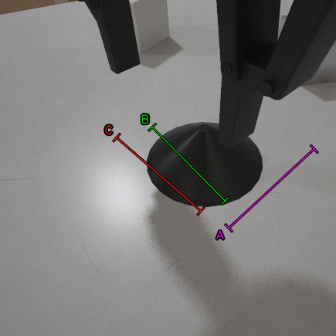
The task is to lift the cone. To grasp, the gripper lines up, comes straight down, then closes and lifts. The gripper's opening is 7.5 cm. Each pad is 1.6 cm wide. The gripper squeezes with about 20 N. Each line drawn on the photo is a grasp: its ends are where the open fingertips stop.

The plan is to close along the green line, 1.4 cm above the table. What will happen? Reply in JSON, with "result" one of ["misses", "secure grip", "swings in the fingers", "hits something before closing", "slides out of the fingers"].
{"result": "slides out of the fingers"}
